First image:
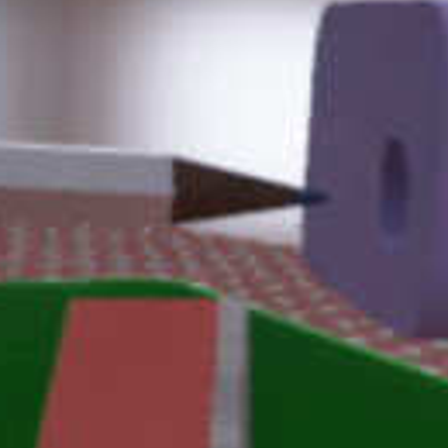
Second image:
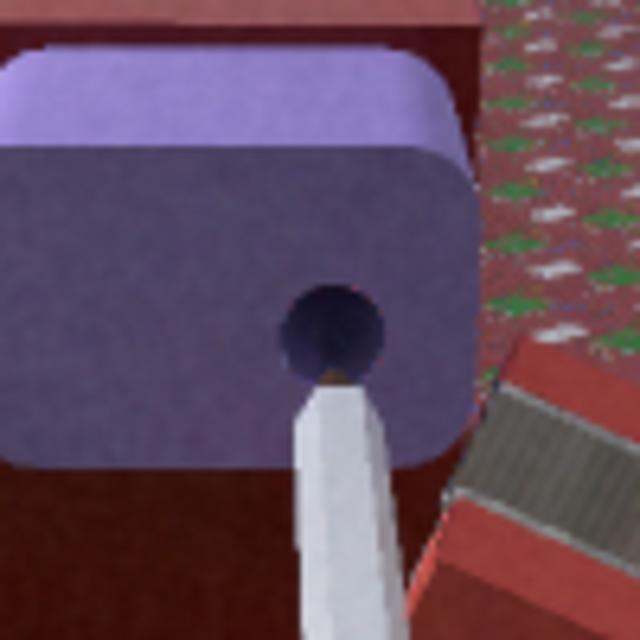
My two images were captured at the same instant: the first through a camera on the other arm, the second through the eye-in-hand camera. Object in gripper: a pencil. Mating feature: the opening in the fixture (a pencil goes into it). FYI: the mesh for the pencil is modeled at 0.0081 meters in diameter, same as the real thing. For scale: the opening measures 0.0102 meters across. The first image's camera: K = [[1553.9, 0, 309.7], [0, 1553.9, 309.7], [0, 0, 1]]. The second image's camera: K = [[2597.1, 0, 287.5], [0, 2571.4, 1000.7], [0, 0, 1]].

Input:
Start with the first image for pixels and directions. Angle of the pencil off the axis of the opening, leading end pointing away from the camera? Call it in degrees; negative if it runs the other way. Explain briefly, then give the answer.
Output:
If it were straight, the pencil would be seen about 76° from end-on
It's seen about 75° from end-on
Its rear end leans 76 - 75 = 1° toward the camera, so its leading end points away from the camera
Answer: 1
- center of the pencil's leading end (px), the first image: (328, 198)
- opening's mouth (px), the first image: (391, 192)
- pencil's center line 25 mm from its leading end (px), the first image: (71, 185)
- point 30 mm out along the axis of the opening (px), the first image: (87, 176)
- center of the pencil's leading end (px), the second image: (333, 368)
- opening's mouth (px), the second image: (332, 338)
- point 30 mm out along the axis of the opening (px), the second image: (340, 443)
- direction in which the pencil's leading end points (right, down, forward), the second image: [-0.01, -0.53, 0.85]
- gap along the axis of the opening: 6.4 mm
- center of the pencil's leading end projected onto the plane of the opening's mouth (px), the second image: (332, 347)
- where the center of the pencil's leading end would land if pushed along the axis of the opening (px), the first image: (390, 201)
